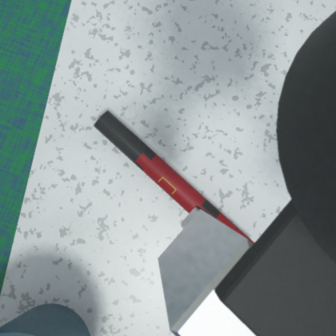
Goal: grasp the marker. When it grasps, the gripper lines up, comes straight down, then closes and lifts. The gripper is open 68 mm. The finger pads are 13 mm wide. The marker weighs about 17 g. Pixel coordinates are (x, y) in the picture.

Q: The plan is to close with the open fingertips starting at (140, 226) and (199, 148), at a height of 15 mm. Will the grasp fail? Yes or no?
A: Yes
